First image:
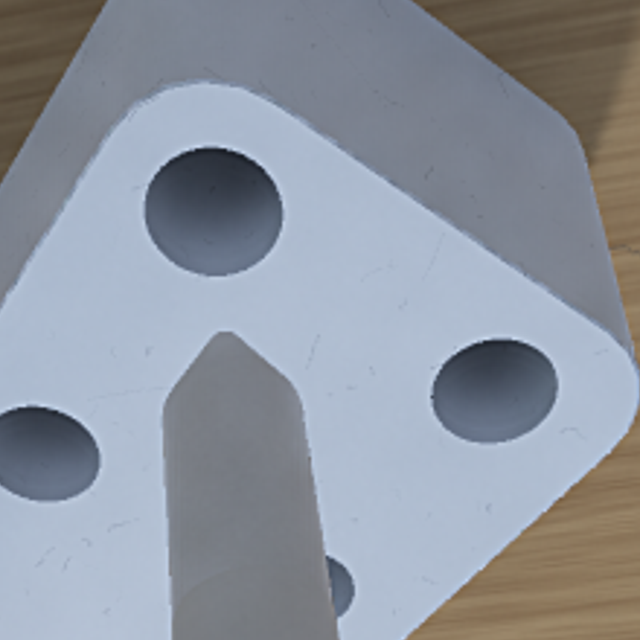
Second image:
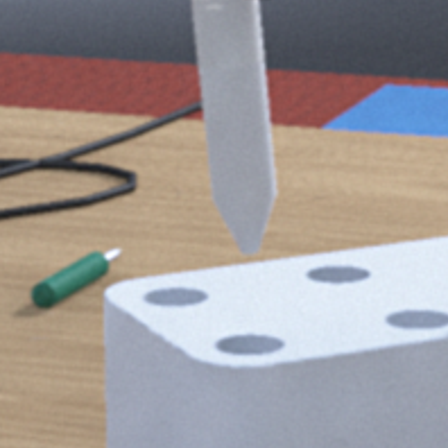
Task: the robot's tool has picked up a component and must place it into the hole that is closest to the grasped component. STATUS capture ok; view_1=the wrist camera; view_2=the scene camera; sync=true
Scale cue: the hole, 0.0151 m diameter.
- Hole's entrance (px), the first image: x=213, y=214
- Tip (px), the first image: x=225, y=345
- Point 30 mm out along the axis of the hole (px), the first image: x=198, y=379
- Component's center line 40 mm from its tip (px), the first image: x=253, y=622
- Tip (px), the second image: x=250, y=252
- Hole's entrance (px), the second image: x=249, y=344
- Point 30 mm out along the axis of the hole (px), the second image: x=247, y=205
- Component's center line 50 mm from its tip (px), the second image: x=226, y=17
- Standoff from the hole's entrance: 18.7 mm
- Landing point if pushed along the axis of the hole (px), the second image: x=251, y=338
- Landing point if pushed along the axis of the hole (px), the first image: x=232, y=247

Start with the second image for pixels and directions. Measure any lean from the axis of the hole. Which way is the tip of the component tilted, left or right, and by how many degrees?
Right, 5 degrees

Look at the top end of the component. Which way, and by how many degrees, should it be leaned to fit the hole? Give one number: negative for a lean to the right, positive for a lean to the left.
-5°

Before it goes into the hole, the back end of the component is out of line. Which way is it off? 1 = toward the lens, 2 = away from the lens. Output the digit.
2

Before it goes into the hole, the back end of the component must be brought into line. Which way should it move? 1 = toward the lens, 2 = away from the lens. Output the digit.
1

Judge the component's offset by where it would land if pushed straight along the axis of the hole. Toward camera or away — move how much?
4.3 mm toward the camera.

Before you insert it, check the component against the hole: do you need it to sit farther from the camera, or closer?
Closer
